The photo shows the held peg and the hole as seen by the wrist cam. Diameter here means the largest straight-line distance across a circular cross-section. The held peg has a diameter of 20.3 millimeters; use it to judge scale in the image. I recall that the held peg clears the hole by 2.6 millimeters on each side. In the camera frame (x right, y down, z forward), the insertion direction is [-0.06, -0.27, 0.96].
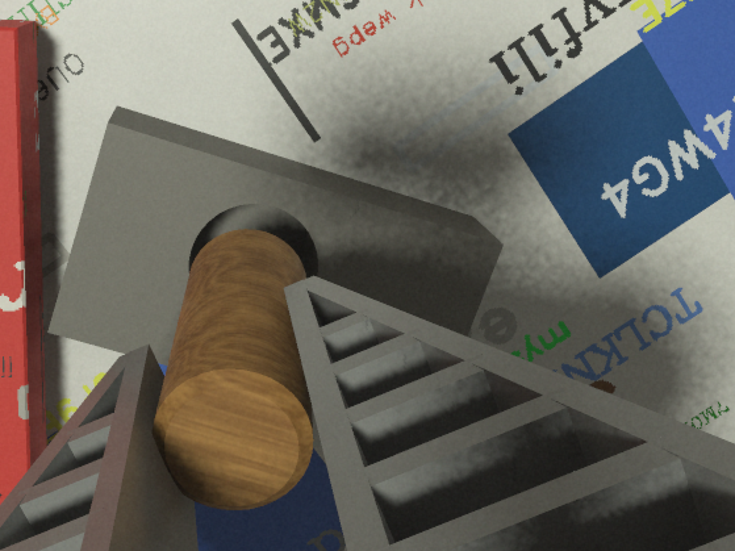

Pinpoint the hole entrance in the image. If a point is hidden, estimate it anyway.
(253, 267)
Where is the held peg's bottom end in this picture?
(247, 280)
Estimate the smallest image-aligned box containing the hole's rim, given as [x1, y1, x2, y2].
[189, 204, 318, 328]
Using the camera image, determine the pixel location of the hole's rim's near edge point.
(242, 204)
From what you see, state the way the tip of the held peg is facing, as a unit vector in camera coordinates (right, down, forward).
[0.03, -0.35, 0.94]
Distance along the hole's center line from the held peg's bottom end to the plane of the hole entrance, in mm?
24.0 mm
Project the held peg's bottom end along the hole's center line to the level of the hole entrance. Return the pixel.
(242, 244)
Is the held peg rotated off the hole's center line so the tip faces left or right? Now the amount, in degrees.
Right, 5.5°
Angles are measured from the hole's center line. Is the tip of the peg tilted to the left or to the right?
The tip is tilted to the right.
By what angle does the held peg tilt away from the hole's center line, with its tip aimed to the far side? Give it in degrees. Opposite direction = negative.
-3.9
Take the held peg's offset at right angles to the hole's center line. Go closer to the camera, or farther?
Farther.
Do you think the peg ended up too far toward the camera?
Yes
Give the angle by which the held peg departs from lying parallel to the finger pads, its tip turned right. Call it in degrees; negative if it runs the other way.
6.3
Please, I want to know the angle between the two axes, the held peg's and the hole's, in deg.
6.8°
